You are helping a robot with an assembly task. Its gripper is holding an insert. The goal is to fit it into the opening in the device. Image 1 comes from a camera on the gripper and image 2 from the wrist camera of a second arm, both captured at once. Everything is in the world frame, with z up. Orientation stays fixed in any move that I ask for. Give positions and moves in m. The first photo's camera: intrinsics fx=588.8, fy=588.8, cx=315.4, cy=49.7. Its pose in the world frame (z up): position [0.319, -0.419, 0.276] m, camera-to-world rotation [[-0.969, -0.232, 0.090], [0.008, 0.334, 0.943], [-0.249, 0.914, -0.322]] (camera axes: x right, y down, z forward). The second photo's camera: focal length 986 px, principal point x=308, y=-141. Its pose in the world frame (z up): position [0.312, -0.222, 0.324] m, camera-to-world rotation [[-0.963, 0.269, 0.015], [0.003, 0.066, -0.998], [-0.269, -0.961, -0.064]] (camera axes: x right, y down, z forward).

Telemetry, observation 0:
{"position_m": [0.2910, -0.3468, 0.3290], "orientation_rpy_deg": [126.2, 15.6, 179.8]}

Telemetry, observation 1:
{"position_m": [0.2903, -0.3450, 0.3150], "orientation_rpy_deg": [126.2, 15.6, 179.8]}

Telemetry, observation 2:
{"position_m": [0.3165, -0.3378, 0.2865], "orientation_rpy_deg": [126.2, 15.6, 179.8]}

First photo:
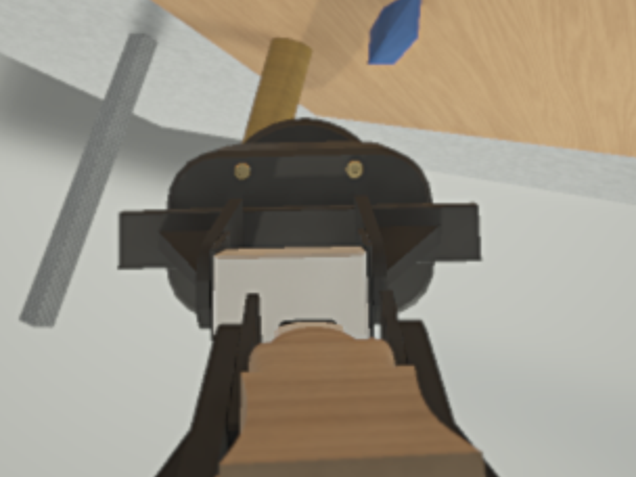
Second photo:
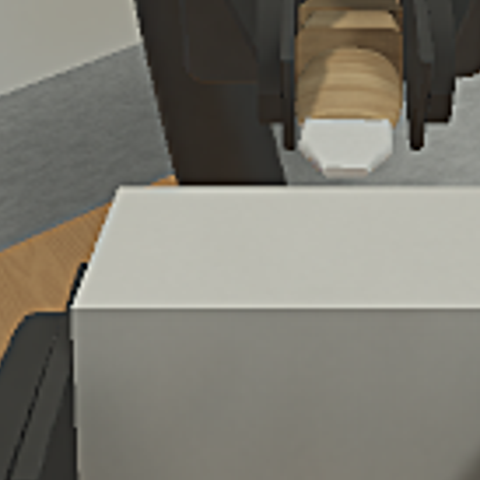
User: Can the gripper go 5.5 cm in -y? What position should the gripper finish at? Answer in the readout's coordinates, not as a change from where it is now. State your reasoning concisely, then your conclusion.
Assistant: Now at [0.3165, -0.3378, 0.2865]
Move by [0.0000, -0.0550, 0.0000]
x: 0.3165 + 0.0000 = 0.3165
y: -0.3378 - 0.0550 = -0.3928
z: 0.2865 + 0.0000 = 0.2865
Answer: [0.3165, -0.3928, 0.2865]
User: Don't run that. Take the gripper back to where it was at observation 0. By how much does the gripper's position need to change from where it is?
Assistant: [-0.0255, -0.0090, 0.0425]
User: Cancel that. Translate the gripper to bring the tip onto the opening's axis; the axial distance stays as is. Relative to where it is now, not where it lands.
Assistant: [-0.0008, 0.0004, 0.0048]
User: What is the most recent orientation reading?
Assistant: [126.2, 15.6, 179.8]
